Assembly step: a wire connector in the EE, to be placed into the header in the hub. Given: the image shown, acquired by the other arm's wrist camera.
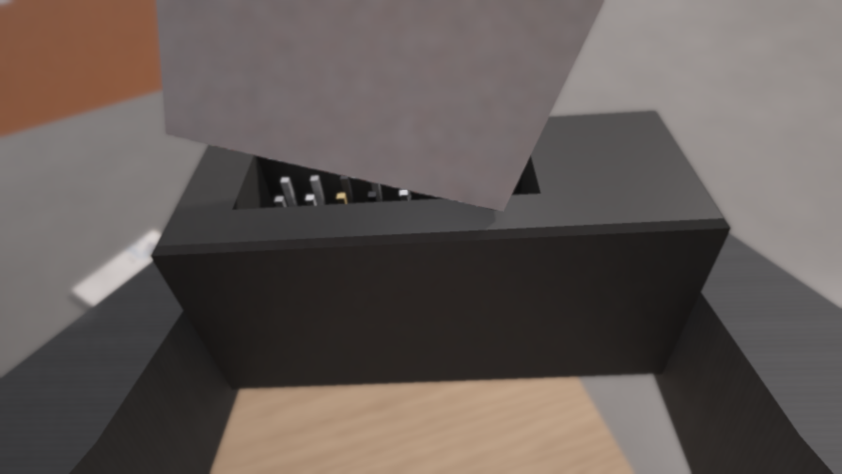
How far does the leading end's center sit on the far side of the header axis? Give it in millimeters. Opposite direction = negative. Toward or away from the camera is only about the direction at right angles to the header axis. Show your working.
Leading end at [349, 148], header at [386, 171]
Gap along the axis ≈ 4.5 mm
Pushed straight in, it lands at [357, 190]
Its miss has a component of 14.3 px nearer to the camera
Scale that way ≈ 6.48 px/mm
Offset = 14.3 / 6.48 = 2.2 mm
=> -2.2

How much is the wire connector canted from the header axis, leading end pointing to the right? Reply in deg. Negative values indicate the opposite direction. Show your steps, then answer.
Leading end at [349, 148]
10 mm back along its center line: [372, 36]
If it were straight, that would be at [326, 33]
The difference has a component of 44.3 px to the right
At about 13.77 px/mm, that's 44.3 / 13.77 = 3.2 mm
Its back end leans asin(3.2 / 10) = 19° that way, so its leading end points to the left
=> -19

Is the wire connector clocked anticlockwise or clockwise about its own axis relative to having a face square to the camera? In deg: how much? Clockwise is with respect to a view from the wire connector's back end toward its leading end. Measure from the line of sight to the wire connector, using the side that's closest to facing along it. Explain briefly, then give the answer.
Across its leading end, its midline runs from [185, 110] to [497, 184]
Square to the camera, that would run from [185, 111] to [497, 182]
So it's rolled about 1° clockwise
=> 1° clockwise

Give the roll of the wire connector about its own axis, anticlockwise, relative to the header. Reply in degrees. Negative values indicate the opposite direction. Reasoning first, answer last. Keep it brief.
Across its leading end, its midline runs from [185, 110] to [497, 184]
Matched to the header, that would run from [184, 112] to [497, 181]
So it's rolled about 2° clockwise
=> -2

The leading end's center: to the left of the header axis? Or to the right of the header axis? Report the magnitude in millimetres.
3.0 mm left

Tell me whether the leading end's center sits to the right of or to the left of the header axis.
Left

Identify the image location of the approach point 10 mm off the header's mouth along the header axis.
[373, 72]
